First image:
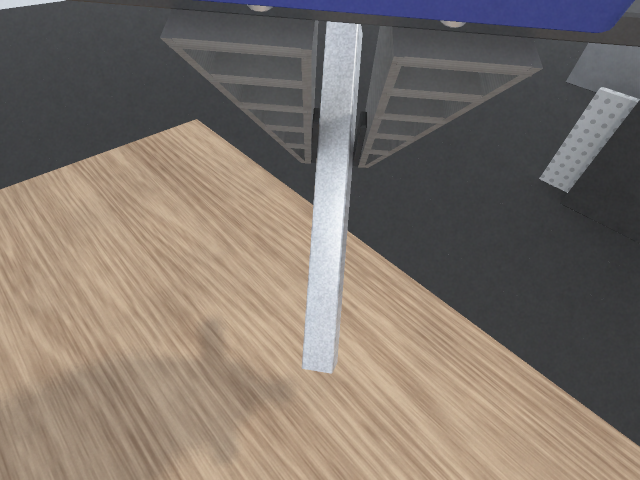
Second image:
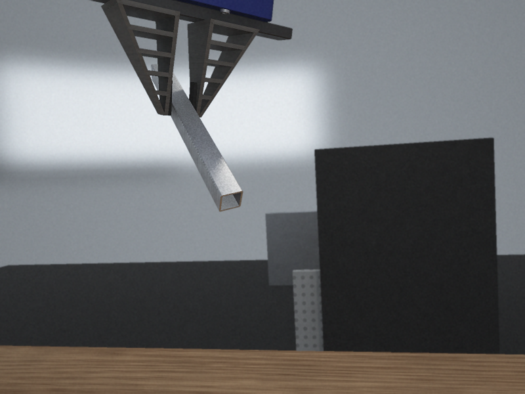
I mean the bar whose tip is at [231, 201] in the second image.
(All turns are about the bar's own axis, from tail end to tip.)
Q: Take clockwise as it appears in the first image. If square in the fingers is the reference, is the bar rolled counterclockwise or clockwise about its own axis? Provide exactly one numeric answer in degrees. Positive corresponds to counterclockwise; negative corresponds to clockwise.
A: -13
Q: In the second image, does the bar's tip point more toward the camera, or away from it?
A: Toward
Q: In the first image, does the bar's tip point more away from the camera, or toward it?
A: Away
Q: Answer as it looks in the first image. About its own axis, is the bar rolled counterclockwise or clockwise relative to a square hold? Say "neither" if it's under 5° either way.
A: Clockwise
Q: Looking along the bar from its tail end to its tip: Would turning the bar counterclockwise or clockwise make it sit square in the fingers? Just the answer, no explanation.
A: Counterclockwise
